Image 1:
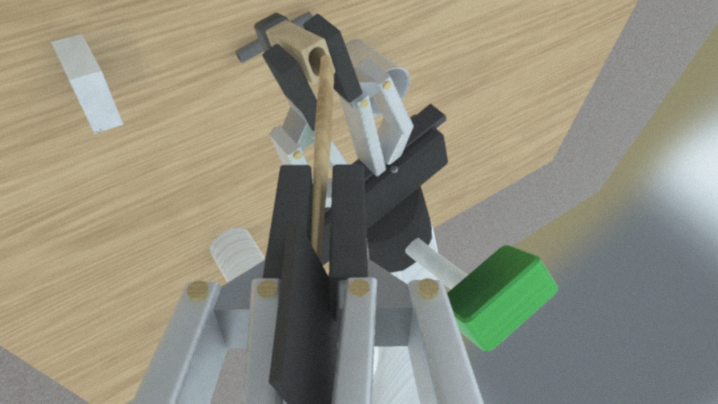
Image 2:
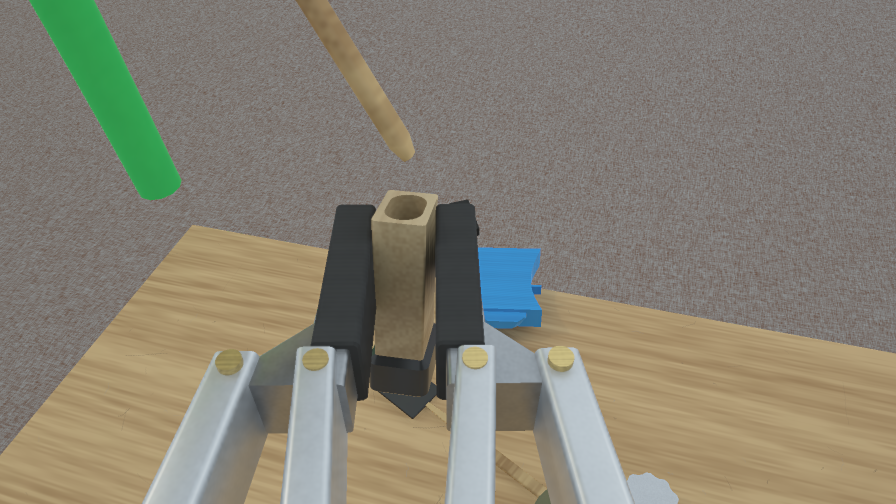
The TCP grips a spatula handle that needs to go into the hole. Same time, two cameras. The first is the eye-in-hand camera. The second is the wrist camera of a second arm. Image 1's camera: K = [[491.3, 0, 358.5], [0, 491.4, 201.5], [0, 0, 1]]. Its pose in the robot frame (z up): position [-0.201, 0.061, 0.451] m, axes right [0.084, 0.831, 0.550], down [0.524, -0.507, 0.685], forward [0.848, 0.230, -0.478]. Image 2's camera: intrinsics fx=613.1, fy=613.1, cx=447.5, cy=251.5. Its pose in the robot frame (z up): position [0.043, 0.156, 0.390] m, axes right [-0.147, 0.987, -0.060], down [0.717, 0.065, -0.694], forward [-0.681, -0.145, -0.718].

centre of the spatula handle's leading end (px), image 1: x=327, y=60
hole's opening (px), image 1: x=318, y=62
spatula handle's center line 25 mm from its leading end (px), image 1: x=325, y=92
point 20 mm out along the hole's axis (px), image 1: x=343, y=75
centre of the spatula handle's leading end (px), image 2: x=409, y=156
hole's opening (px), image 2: x=406, y=206
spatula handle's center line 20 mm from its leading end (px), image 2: x=358, y=75
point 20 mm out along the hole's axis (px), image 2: x=406, y=118
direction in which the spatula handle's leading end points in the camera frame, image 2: [0.51, 0.79, 0.34]
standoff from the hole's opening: 10.3 mm
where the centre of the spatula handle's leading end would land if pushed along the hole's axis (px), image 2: x=409, y=199
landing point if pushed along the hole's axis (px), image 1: x=315, y=53
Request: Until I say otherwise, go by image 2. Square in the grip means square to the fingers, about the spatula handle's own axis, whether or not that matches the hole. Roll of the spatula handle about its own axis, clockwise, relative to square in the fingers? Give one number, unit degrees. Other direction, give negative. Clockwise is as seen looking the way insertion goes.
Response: -17
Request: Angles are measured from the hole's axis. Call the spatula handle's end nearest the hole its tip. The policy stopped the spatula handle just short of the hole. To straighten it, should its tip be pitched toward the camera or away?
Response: Its tip should be pitched away from the camera.
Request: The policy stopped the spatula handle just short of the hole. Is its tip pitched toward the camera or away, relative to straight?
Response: Its tip is pitched toward the camera.
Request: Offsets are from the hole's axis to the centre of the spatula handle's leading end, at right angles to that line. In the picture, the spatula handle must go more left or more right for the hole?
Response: More left
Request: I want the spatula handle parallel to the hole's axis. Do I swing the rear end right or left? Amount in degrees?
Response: 32° right
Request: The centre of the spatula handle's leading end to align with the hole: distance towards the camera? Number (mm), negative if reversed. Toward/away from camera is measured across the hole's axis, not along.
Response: +4.0
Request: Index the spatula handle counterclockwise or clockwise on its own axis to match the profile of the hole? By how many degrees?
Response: 2° clockwise
